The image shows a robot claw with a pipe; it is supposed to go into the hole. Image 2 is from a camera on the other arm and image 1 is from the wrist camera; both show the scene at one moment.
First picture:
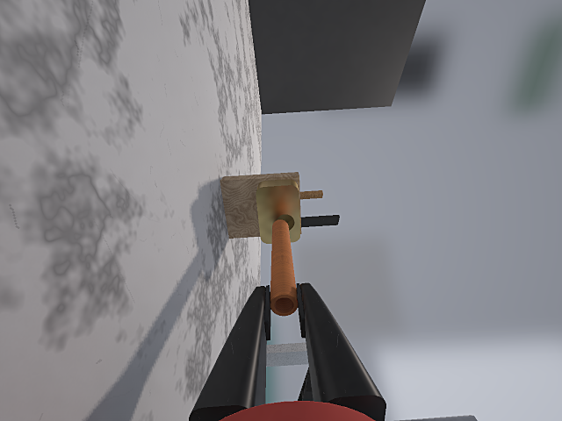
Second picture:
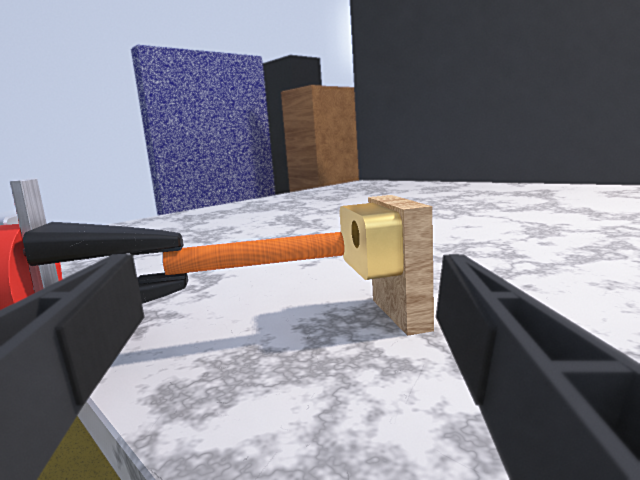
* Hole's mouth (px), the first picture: [285, 222]
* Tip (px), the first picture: [280, 227]
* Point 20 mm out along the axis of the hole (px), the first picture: [285, 231]
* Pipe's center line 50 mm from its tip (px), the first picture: [281, 251]
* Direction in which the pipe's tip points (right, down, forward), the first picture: [-0.03, -0.36, 0.93]
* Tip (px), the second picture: [341, 243]
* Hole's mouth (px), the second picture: [355, 234]
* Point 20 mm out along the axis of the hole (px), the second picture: [326, 237]
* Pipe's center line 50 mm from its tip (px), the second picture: [266, 251]
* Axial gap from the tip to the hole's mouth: 10.0 mm
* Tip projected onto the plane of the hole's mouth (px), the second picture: [355, 241]
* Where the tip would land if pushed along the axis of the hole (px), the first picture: [280, 223]
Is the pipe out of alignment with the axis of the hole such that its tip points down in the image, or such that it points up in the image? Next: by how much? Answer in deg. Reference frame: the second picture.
Down, 1°
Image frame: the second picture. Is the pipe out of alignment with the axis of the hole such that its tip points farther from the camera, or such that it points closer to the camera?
Closer
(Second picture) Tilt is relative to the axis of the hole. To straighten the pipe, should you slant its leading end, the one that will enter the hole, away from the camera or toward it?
away
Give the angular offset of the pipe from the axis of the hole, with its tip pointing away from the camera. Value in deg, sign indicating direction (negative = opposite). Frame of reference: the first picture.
2
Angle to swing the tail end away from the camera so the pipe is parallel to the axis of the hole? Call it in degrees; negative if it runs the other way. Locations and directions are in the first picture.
2
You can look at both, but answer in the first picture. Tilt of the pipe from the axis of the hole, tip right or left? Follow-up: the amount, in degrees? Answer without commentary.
Left, 1°
